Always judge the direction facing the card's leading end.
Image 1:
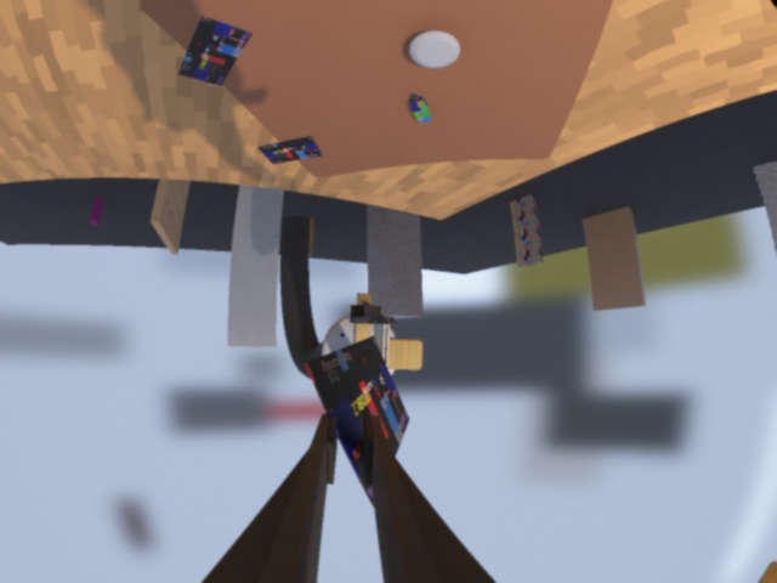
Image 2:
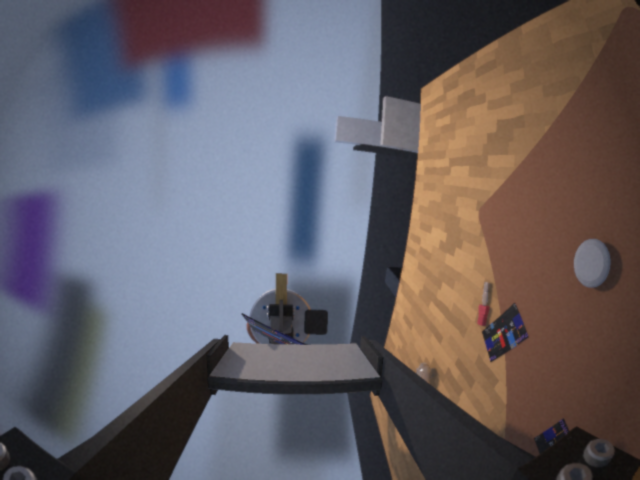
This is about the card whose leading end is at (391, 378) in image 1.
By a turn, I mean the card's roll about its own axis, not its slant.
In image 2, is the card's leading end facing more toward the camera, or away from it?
toward

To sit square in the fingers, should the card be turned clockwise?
no

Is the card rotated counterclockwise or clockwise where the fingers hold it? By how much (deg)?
26° clockwise

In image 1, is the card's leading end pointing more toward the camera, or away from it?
away
